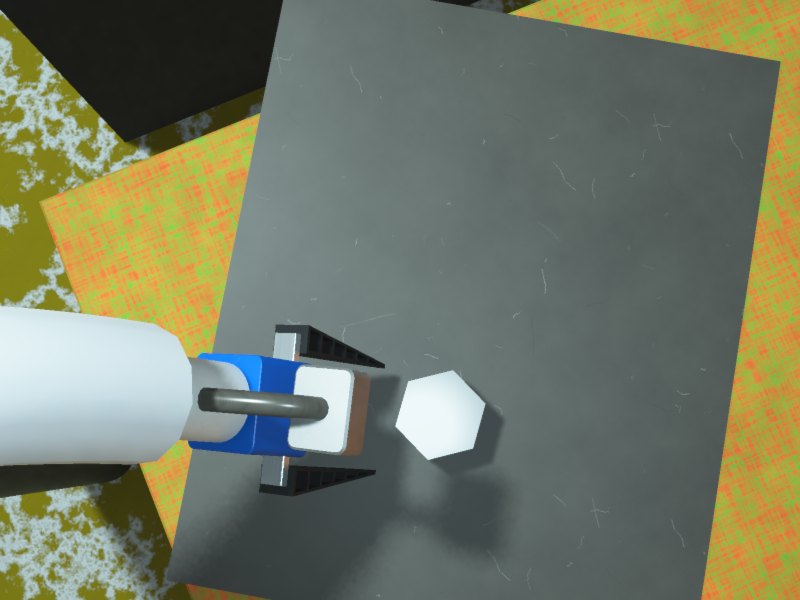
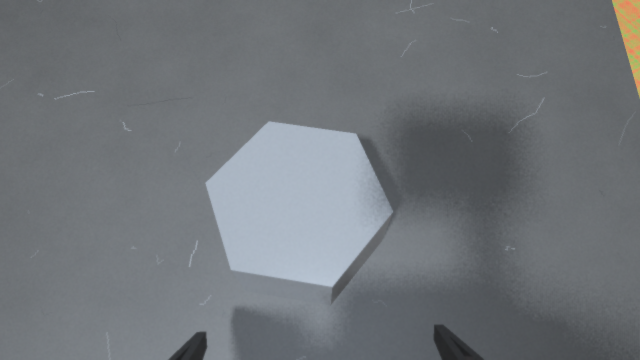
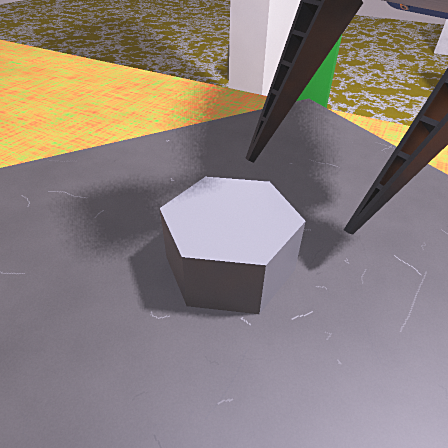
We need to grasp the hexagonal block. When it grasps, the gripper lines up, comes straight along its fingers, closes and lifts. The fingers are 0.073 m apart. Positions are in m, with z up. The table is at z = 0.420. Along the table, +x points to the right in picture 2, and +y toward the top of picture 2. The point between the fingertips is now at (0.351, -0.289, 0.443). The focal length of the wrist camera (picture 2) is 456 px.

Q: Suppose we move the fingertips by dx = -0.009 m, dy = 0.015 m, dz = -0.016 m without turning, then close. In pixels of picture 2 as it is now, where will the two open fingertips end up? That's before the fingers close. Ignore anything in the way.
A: (197, 301) and (395, 295)

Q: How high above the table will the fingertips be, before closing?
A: 0.007 m

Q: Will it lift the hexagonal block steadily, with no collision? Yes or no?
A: No

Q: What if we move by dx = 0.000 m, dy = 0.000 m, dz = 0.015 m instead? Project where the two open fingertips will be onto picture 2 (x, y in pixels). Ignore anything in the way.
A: (195, 333) and (444, 325)

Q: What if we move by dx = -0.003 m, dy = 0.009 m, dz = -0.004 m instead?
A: (201, 313) and (418, 306)

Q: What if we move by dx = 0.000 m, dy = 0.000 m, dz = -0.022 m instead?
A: (220, 346) and (420, 340)

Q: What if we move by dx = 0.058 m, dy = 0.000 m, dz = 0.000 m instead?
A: (386, 339) and (613, 332)

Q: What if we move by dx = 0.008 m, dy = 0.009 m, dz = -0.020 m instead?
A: (243, 321) and (441, 315)
